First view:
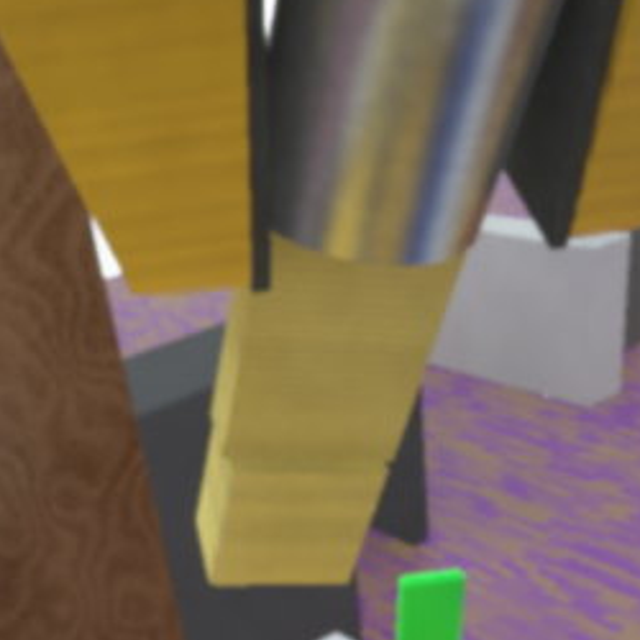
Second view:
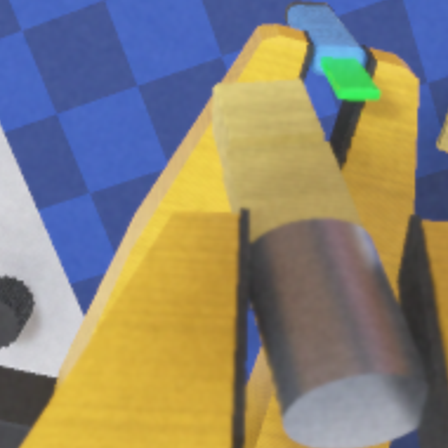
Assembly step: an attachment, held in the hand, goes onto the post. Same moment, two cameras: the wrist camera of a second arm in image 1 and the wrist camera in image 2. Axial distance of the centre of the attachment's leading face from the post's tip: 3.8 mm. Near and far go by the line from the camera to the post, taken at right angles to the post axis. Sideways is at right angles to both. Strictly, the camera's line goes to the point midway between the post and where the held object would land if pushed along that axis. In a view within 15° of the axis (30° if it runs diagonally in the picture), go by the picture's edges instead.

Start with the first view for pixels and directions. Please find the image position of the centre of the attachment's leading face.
[272, 552]

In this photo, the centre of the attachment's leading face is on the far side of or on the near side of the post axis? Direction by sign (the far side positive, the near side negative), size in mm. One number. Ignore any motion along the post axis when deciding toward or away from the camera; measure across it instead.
-3.7

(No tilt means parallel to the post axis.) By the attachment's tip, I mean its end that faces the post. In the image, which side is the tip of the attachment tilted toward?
Left

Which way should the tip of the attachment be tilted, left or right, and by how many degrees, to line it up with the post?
Right, 14 degrees

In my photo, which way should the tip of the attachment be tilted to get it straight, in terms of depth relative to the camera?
Toward the camera

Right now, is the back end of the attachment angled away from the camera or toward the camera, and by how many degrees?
Toward the camera, 17 degrees

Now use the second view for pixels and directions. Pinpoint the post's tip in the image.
[359, 95]

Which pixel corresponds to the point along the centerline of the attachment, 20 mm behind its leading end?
[293, 214]

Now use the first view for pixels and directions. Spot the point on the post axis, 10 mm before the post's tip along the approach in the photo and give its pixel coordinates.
[441, 452]

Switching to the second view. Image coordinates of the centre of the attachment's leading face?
[256, 104]

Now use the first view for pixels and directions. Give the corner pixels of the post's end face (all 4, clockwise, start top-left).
[398, 574], [461, 566], [467, 575], [403, 582]

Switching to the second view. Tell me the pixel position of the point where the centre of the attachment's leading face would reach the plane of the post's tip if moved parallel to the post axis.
[254, 96]

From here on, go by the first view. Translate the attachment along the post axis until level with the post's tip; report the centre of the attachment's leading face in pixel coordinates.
[273, 597]

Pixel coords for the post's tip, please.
[433, 574]

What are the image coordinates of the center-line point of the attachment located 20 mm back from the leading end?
[334, 314]
